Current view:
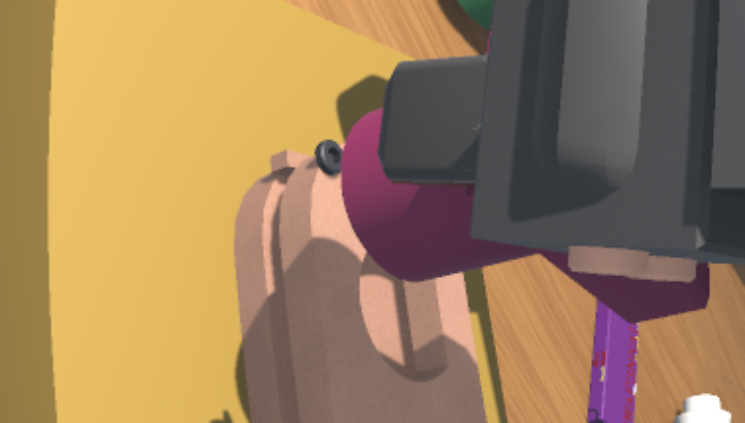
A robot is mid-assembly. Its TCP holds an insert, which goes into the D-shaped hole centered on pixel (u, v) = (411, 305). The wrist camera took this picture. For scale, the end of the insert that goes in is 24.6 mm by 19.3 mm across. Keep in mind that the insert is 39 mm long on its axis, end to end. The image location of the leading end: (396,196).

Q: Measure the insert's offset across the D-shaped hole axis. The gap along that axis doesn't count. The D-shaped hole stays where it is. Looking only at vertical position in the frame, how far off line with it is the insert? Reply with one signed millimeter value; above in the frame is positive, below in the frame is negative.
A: +17.0 mm
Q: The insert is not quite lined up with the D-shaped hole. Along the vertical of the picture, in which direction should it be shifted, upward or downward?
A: Downward
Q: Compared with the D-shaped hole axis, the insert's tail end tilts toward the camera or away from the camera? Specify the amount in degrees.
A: Toward, 3°
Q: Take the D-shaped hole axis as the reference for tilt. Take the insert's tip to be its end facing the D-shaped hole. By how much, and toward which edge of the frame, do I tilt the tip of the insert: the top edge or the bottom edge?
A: 2° toward the bottom edge
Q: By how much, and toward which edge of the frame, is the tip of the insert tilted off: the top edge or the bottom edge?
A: 2° toward the top edge
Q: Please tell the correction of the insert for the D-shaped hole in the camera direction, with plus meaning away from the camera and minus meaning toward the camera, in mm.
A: +27.0 mm
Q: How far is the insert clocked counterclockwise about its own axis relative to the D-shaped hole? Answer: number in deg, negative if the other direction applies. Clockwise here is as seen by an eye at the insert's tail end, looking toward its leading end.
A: -22
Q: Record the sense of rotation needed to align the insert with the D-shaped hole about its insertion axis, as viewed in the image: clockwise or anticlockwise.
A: anticlockwise
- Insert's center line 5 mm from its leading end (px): (424,188)
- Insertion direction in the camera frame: [-0.85, 0.32, 0.41]
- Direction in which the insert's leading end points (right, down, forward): [-0.84, 0.29, 0.46]
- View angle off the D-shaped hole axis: 53°
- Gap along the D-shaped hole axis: 23.1 mm
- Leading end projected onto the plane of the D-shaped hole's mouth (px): (282,235)
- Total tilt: 3°
